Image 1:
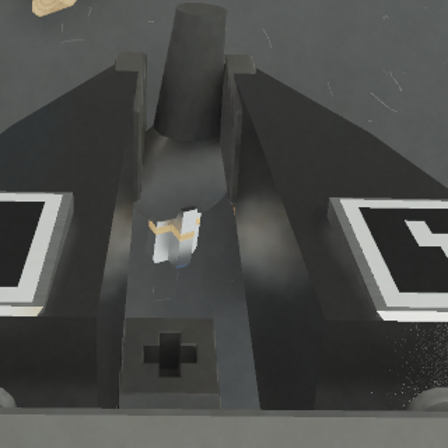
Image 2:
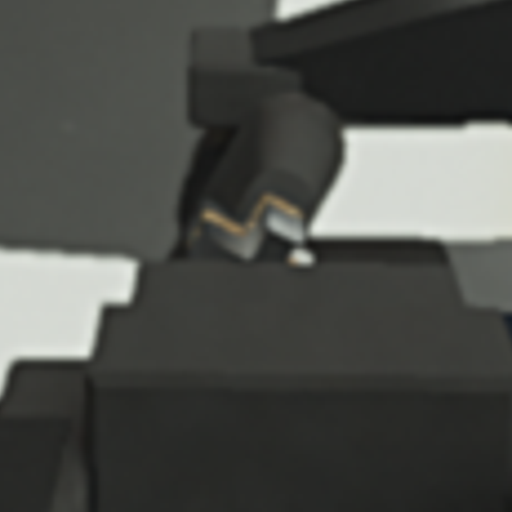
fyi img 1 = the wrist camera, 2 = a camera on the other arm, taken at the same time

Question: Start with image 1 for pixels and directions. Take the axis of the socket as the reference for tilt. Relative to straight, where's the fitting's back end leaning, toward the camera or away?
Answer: It's leaning away from the camera.
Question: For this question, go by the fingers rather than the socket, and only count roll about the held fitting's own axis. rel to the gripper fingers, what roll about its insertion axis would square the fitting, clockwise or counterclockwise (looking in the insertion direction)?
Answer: clockwise
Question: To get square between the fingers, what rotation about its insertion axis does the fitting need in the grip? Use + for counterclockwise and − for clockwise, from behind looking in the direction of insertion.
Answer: -28.7°
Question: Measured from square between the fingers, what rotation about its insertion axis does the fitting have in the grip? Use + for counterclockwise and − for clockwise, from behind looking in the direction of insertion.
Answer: 28.7°
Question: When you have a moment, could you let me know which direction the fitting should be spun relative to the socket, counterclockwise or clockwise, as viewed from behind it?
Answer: Clockwise
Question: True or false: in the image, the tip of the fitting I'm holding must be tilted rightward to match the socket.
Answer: True
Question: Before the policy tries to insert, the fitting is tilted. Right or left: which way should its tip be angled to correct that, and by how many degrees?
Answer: Right, 4.6 degrees
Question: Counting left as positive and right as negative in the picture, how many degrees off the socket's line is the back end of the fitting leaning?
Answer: -4.6°
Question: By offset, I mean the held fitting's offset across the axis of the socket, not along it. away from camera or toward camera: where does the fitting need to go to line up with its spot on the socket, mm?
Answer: toward camera, 2 mm
